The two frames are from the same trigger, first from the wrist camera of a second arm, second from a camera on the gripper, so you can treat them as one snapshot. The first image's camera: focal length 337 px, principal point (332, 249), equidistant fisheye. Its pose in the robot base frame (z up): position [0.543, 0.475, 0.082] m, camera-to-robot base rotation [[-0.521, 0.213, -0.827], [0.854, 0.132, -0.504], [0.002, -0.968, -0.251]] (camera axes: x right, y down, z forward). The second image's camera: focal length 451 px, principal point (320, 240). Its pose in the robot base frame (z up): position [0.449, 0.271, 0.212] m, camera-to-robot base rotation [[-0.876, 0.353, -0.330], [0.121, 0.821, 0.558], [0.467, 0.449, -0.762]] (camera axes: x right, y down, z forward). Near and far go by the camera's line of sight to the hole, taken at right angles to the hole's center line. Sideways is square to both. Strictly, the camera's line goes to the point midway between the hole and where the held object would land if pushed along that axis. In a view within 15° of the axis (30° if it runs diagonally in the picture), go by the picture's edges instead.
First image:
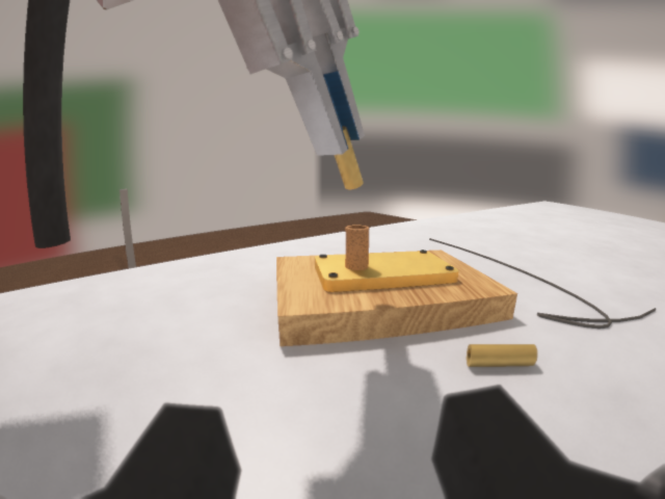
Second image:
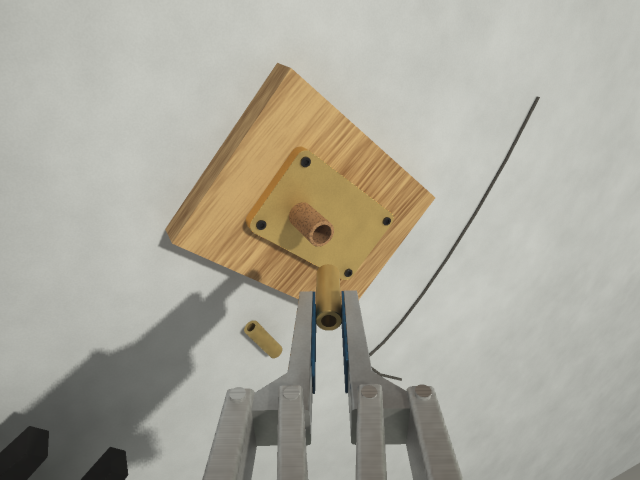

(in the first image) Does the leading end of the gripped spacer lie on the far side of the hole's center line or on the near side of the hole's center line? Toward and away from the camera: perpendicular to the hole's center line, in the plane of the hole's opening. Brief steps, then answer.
The first image: tip at (354, 184), hole at (357, 227)
The second image: tip at (327, 273), hole at (322, 234)
Let g be the gap along the axis, d the offset away from the first image's camera, and s the offset to the right in the first image
s ≈ -2.3 mm
In the first image it looks 22.2 mm out along the axis: 0.98 g + 0.19 d = 22.2
In the second image it looks 10.7 mm across the axis (down is positive): -1.0 d + 0.07 s = 10.7
Solving: g = 24.8 mm, d = -10.9 mm
Final answer: Near side

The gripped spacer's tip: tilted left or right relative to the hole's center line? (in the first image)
Right

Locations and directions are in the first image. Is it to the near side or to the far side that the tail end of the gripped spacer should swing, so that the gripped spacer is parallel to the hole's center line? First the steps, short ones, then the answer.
If it were straight, the gripped spacer would be seen about 87° from end-on
It's seen about 64° from end-on
Its tail end leans 87 - 64 = 23° to the near side, so its tip points to the far side
Final answer: Far side

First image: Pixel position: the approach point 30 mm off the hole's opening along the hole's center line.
(358, 174)

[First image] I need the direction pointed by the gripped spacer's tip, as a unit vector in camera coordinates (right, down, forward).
[0.30, 0.76, 0.57]

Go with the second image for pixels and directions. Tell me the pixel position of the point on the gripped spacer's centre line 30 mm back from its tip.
(328, 319)

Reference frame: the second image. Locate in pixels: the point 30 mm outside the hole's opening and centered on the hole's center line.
(355, 265)

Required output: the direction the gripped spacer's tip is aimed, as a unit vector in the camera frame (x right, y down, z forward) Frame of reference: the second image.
[0.00, -0.50, 0.86]

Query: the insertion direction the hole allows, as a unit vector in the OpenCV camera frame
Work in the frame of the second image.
[-0.47, -0.45, 0.76]

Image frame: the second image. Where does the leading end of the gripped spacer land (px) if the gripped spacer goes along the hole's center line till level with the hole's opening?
(303, 247)

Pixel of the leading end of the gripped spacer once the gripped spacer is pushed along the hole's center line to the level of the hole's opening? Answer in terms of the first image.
(353, 230)

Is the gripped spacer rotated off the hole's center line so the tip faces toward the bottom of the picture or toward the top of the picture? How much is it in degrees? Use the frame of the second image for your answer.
Up, 22 degrees
